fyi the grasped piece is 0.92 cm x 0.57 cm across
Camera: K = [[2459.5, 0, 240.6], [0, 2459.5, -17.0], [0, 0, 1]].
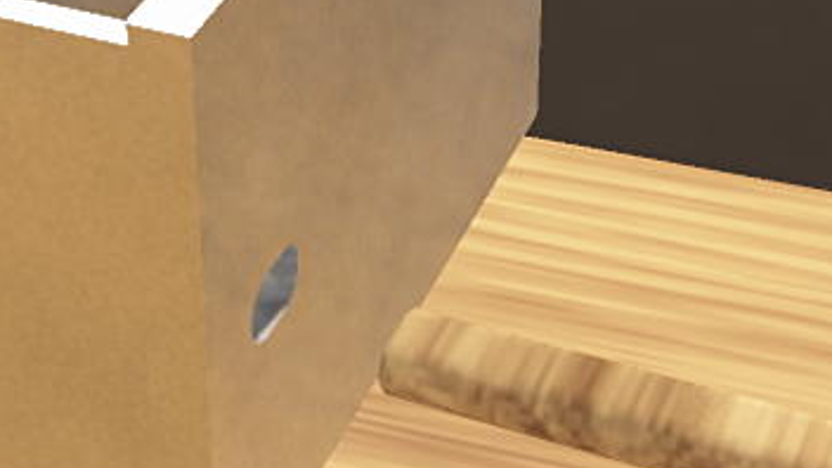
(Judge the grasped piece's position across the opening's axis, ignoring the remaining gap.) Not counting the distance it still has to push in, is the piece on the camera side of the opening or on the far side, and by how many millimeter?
On the far side, 5 mm.
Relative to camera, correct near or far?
Near
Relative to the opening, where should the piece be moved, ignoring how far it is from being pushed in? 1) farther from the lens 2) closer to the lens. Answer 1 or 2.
2
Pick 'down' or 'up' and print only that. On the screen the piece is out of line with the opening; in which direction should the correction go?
up
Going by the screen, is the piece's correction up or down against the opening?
The correction is up on the screen.
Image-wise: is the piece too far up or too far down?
Too far down
